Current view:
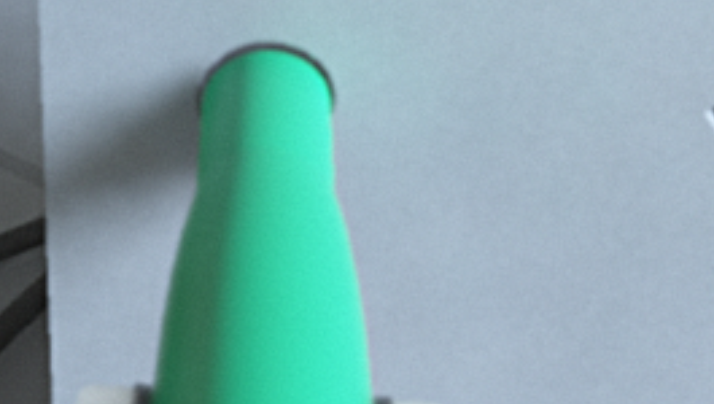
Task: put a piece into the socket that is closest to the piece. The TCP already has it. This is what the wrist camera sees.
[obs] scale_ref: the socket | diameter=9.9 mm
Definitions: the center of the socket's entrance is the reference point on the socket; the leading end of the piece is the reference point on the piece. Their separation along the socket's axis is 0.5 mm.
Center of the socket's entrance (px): (265, 99)
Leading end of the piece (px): (265, 103)
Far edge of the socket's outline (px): (264, 151)
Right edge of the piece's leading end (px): (326, 103)
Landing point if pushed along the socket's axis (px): (265, 100)

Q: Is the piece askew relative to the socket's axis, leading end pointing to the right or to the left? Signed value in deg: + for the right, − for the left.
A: 0

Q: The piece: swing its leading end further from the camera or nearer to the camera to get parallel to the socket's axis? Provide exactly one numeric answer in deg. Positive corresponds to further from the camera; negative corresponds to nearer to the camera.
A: -5
